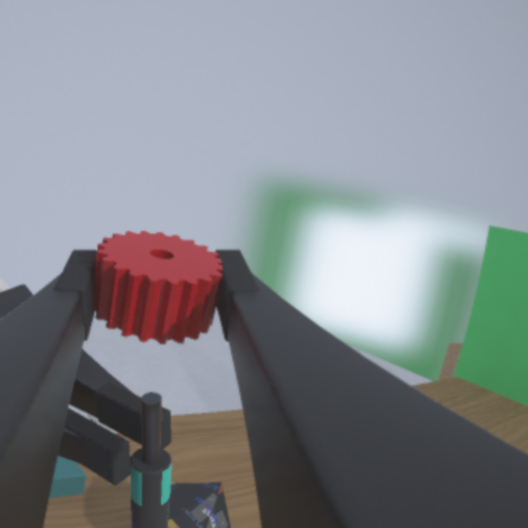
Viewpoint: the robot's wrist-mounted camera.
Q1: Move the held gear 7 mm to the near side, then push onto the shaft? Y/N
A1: No. Swing the held gear's back end 8.9° left and 3.2° to the far side, pivoting on its leading end. Then make that move, and slide it straight on.
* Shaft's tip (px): (151, 398)
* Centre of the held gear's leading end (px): (152, 310)
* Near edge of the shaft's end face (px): (151, 404)
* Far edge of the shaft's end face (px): (151, 392)
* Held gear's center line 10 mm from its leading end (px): (157, 277)
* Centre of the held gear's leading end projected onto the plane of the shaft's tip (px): (151, 383)
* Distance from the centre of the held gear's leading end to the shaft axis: 7 mm
